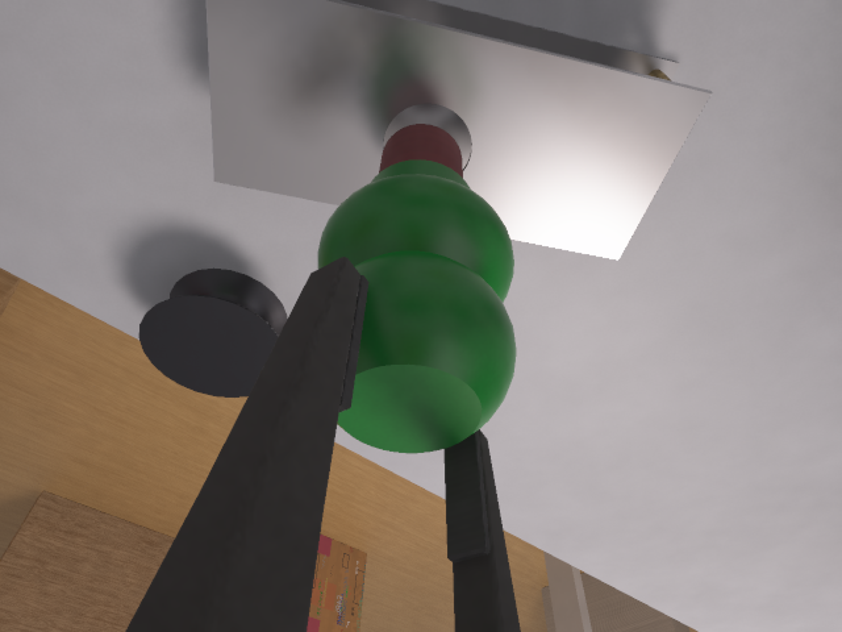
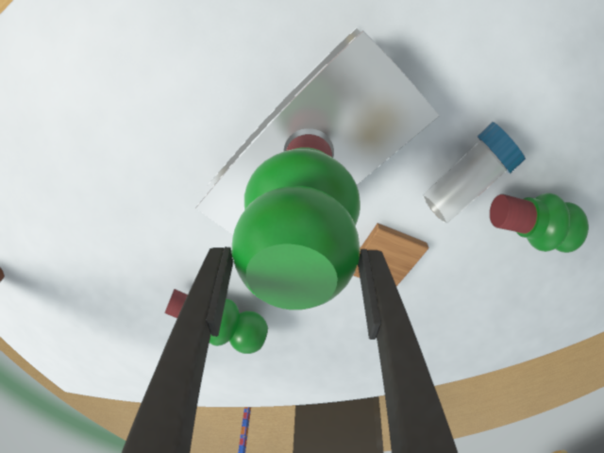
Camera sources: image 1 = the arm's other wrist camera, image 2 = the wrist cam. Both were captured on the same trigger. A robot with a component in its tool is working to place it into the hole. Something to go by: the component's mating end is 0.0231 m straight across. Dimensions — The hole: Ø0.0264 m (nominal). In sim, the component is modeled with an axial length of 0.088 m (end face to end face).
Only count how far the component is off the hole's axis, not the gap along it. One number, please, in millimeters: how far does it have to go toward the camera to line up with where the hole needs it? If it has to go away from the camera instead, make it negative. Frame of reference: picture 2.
-1.7 mm
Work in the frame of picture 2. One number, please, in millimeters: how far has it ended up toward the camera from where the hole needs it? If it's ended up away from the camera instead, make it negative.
+1.7 mm
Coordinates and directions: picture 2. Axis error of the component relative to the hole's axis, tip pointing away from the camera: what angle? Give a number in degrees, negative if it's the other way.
2
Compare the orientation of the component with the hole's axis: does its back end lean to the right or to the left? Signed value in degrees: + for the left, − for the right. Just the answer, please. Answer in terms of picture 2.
2
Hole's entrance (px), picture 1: [427, 148]
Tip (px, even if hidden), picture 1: [421, 160]
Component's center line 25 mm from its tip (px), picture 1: [419, 208]
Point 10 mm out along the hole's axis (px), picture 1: [427, 163]
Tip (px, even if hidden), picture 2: [309, 155]
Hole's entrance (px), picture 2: [308, 152]
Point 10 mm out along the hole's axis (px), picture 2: [308, 160]
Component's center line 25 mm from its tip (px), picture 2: [305, 177]
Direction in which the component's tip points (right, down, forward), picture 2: [0.07, -0.57, 0.82]
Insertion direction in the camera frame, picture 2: [0.04, -0.60, 0.80]
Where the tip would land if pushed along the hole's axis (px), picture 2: [309, 149]
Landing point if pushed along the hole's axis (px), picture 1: [422, 150]
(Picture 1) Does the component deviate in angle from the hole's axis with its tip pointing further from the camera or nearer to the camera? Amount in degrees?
3 degrees nearer
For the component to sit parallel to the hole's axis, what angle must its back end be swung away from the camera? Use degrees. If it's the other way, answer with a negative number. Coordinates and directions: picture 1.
-3
